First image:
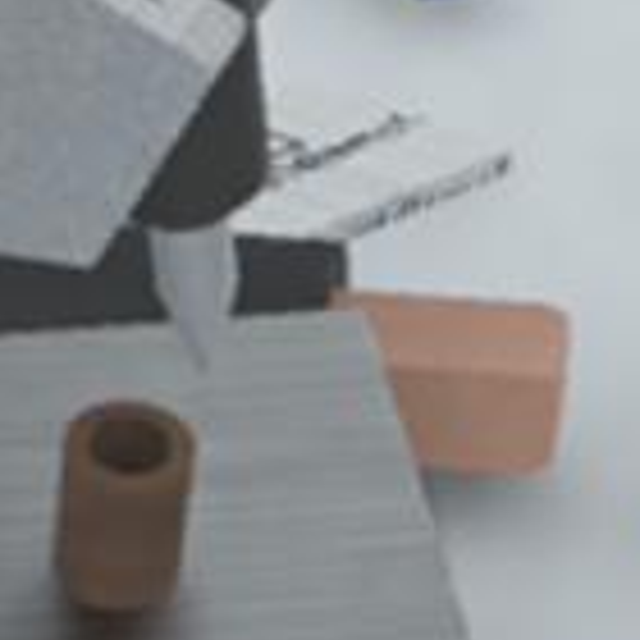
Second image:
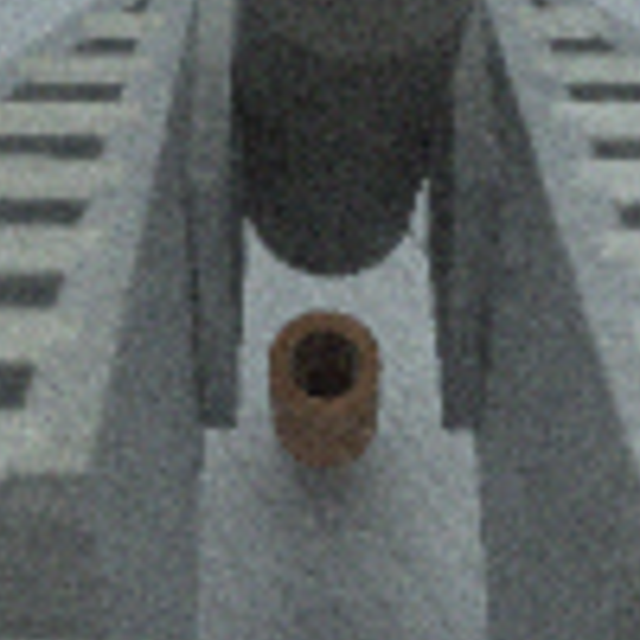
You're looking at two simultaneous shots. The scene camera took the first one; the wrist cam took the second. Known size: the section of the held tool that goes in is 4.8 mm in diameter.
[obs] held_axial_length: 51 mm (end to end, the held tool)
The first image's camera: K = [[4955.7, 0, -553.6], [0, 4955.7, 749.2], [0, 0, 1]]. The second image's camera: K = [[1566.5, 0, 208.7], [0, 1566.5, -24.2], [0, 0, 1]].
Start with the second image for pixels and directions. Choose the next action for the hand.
Swing the held tool's tail end 11° further from the camera, pivoting on its tip. Move the held tool 4 mm nearer to the camera. Then push it straight in.
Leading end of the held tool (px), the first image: [207, 372]
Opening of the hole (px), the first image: [129, 445]
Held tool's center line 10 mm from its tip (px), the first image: [192, 242]
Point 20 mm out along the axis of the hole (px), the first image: [158, 199]
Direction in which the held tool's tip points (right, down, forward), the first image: [0.20, 0.72, 0.67]
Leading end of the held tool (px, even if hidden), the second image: [321, 259]
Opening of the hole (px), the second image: [324, 363]
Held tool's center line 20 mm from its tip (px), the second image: [332, 169]
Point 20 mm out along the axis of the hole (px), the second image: [325, 235]
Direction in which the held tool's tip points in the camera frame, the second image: [0.03, 0.42, 0.90]
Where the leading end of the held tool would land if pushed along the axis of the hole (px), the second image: [321, 307]
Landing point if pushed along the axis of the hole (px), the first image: [195, 466]
